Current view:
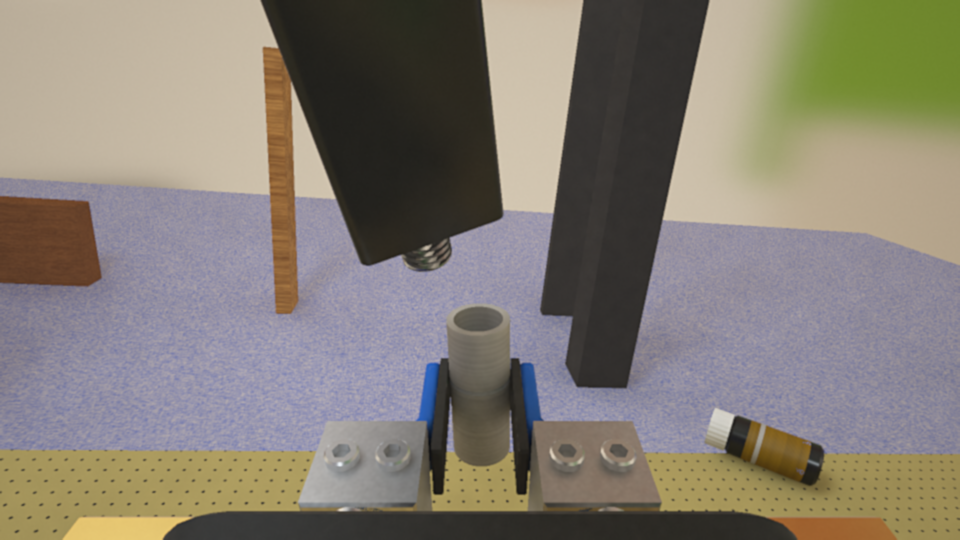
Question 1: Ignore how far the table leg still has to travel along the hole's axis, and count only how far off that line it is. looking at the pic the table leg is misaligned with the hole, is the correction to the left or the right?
to the right

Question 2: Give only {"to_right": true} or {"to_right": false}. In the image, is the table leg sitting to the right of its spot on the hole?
{"to_right": false}

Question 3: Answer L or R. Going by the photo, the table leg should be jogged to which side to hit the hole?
R

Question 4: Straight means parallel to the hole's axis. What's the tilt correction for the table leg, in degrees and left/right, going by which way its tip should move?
6° left

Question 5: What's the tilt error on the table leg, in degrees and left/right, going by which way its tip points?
6° right

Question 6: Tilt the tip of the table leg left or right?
Left

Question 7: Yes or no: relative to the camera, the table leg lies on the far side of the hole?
No

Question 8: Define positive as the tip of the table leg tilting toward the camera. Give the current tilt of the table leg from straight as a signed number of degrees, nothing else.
-19
